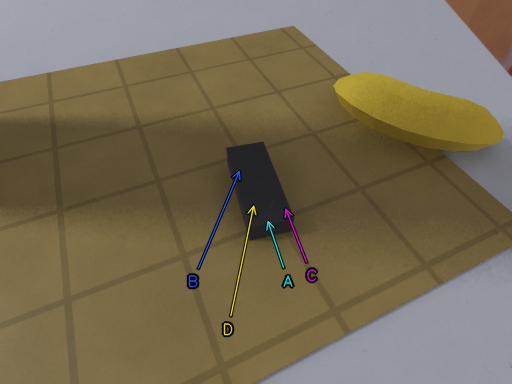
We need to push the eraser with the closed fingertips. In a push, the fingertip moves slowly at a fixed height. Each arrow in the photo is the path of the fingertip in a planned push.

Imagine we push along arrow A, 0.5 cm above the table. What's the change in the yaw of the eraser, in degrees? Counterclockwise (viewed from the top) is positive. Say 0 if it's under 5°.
0
